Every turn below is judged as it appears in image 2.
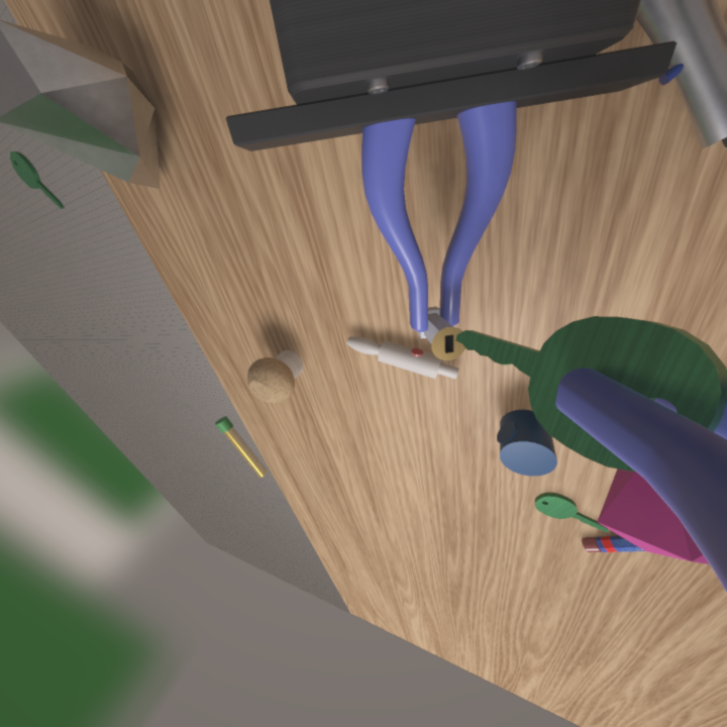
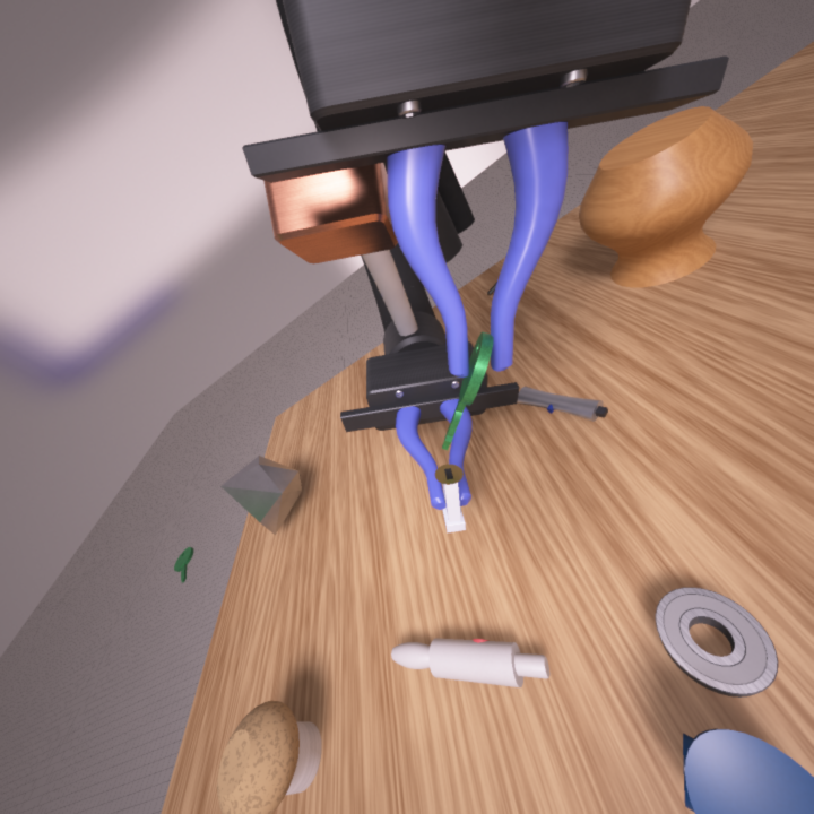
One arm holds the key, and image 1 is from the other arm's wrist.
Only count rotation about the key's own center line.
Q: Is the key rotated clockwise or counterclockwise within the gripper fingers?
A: Clockwise
